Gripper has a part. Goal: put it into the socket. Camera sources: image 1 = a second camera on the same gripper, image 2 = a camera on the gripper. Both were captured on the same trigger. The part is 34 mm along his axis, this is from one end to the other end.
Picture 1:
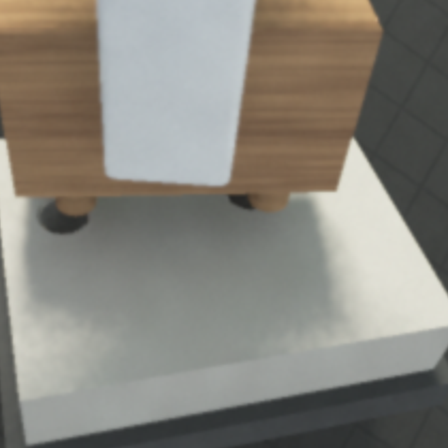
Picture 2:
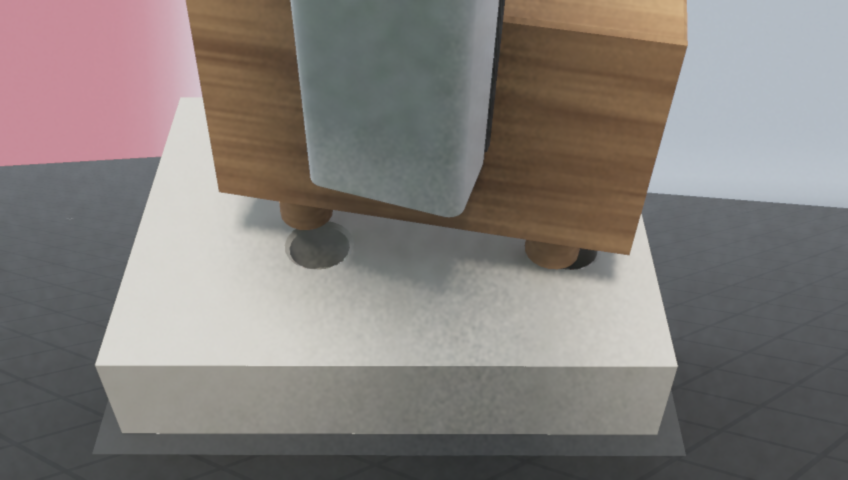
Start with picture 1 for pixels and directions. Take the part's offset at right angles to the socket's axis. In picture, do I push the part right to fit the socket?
No

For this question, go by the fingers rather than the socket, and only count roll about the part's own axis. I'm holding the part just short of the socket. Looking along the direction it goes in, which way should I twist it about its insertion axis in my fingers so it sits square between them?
Clockwise

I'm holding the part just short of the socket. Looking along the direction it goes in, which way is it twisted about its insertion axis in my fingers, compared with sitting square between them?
Counterclockwise

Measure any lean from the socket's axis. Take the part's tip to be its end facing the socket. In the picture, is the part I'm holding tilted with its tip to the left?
No

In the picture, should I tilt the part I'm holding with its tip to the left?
Yes

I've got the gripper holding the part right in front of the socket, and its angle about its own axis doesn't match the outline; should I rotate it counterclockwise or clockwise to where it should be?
Rotate it 10° counterclockwise.
